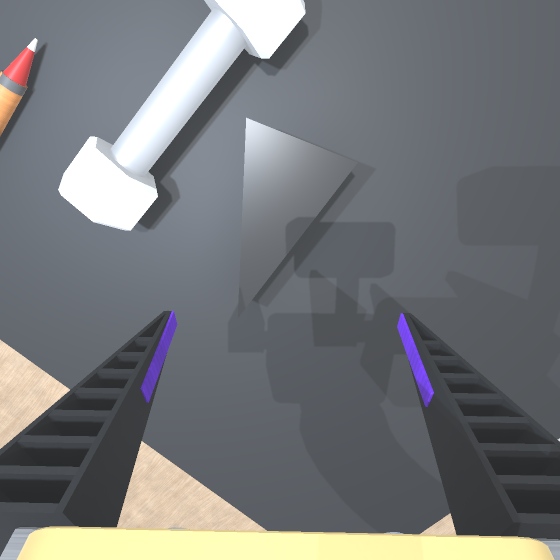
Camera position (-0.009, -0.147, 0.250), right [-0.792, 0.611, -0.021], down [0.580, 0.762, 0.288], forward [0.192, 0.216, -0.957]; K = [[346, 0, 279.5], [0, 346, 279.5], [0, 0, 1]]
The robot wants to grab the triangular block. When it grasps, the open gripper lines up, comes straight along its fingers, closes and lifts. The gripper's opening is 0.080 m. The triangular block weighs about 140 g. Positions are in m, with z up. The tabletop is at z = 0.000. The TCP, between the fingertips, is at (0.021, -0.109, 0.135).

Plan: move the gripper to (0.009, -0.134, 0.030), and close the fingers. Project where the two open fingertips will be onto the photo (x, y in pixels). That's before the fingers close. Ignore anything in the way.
(214, 212) and (341, 213)

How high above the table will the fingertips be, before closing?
0.030 m

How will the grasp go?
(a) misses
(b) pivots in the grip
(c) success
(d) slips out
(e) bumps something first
c
